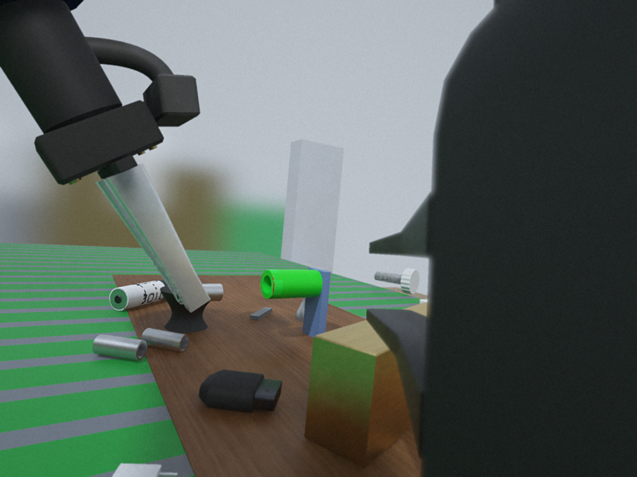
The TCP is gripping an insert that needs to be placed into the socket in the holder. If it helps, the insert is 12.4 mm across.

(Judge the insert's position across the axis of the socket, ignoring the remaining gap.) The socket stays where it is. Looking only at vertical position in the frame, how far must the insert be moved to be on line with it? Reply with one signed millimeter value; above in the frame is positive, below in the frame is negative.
+4.9 mm

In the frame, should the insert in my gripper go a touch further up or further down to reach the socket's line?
up

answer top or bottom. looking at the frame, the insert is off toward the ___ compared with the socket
bottom

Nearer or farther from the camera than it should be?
farther

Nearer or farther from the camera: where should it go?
nearer
